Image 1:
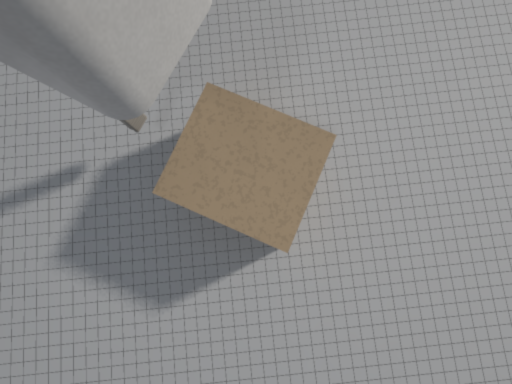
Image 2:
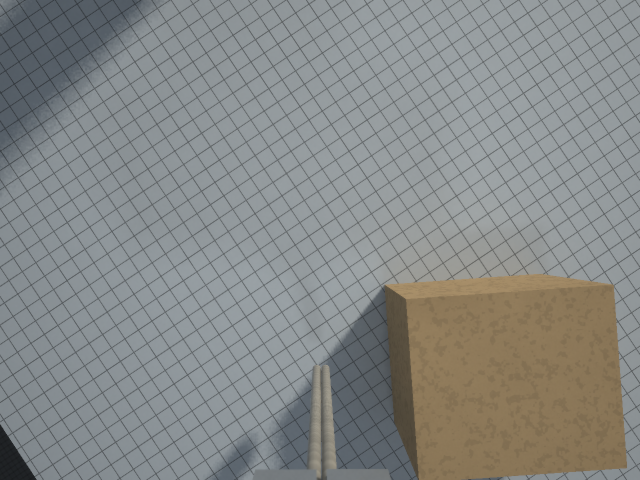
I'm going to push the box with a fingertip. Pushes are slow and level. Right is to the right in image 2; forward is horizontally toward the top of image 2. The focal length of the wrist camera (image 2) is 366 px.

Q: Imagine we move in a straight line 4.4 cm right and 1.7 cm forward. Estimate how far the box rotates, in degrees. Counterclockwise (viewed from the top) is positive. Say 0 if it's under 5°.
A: -8

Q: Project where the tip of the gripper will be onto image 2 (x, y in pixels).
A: [423, 339]

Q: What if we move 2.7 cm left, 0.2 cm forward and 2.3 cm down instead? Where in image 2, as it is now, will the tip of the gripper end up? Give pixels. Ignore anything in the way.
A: [265, 356]

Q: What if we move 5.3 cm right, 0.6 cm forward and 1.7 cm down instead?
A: [431, 352]
